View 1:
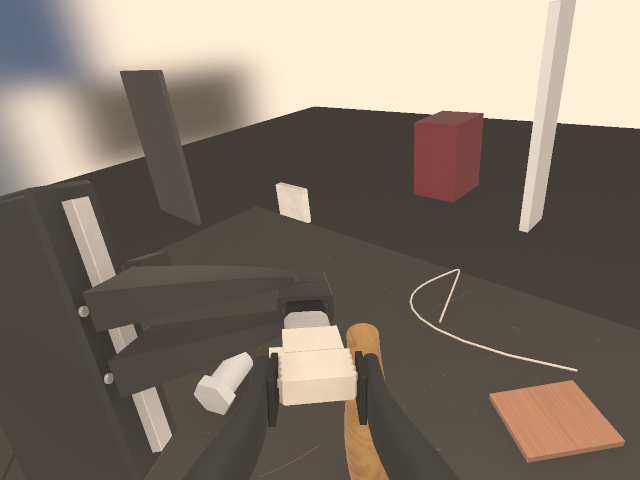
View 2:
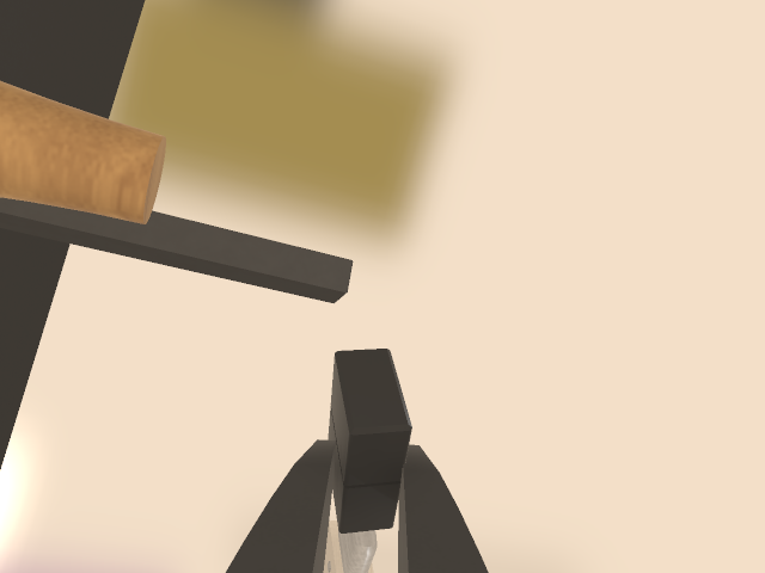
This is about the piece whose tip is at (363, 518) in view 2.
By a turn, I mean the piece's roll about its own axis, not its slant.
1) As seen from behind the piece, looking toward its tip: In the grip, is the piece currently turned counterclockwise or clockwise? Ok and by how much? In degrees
clockwise, 1°
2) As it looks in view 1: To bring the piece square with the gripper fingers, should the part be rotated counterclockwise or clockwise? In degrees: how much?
counterclockwise, 1°
